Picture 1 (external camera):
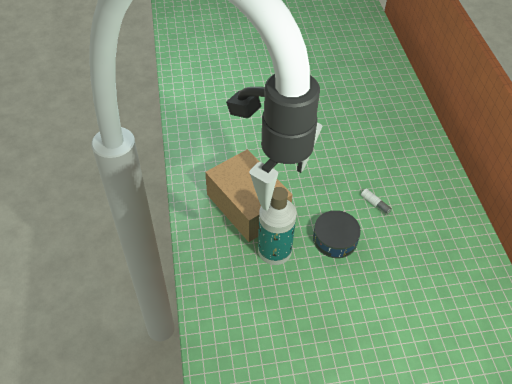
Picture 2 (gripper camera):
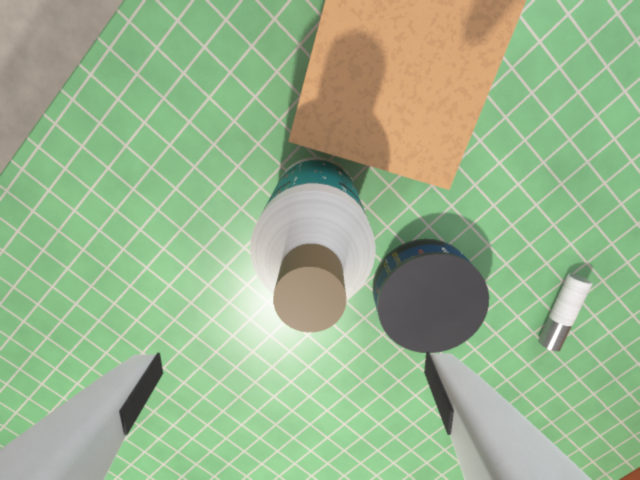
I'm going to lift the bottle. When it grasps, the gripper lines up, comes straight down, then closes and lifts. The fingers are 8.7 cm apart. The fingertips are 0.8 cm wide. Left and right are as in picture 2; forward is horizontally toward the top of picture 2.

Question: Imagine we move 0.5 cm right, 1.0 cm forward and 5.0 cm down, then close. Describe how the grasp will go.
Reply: It's held firmly, and lifts cleanly.
